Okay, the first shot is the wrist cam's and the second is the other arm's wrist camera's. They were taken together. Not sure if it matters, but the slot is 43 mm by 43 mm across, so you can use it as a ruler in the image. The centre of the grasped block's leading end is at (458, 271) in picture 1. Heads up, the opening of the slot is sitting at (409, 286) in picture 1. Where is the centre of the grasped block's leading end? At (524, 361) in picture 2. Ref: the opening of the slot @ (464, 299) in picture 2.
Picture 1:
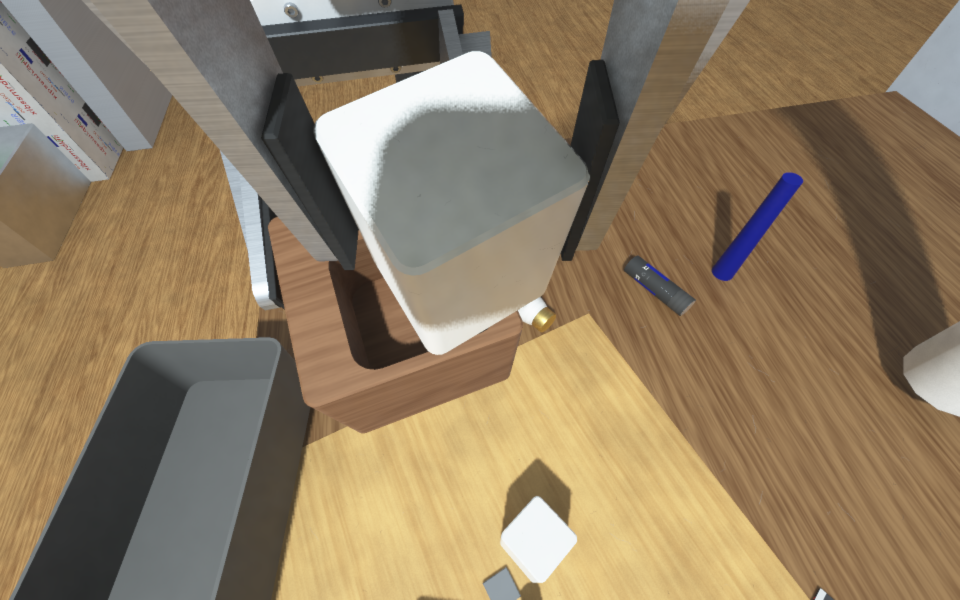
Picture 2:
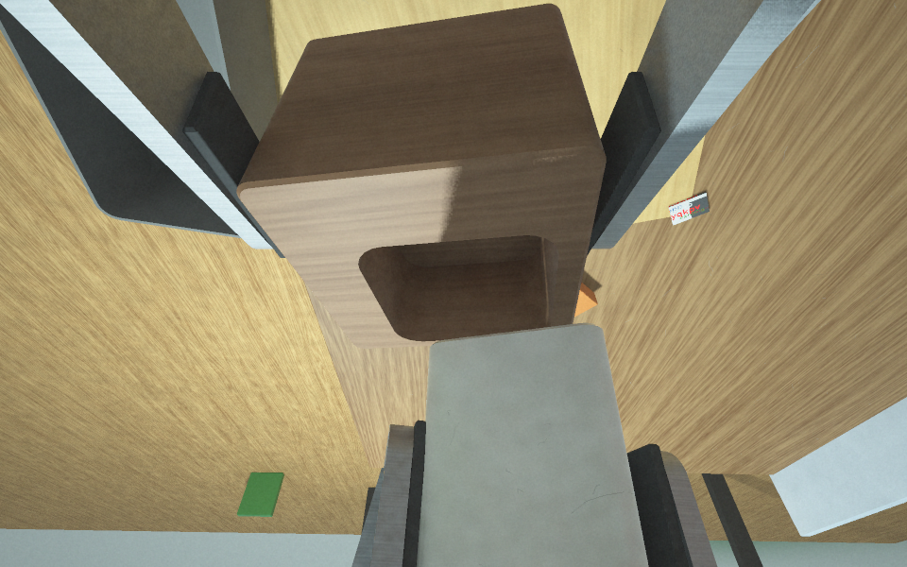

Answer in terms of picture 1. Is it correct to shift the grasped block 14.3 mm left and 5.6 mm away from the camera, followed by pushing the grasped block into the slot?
No. Swing the grasped block's tail end 3° away from the camera, pivoting on its leading end. Twist it 11° clockwise, as seen from its tail end. Then make that move, and slide it straight in.

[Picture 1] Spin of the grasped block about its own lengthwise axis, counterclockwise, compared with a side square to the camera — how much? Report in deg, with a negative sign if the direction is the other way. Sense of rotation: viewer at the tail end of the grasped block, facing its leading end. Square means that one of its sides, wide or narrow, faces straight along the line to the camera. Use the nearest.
27

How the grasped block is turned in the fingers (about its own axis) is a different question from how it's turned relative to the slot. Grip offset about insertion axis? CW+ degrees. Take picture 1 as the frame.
-30°

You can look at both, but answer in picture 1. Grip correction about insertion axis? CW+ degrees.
+30°
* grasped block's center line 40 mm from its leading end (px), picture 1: (450, 174)
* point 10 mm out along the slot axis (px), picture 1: (404, 270)
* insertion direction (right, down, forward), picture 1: [-0.01, 0.42, 0.91]
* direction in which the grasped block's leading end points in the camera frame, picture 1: [-0.01, 0.38, 0.93]
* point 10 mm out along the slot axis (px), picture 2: (464, 335)
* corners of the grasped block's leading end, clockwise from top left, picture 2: (429, 341), (597, 321), (603, 378), (475, 389)
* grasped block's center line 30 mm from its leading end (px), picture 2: (535, 508)
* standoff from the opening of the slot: 13.6 mm
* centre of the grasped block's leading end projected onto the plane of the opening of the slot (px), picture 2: (520, 311)
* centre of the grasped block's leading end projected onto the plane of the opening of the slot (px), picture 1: (460, 293)
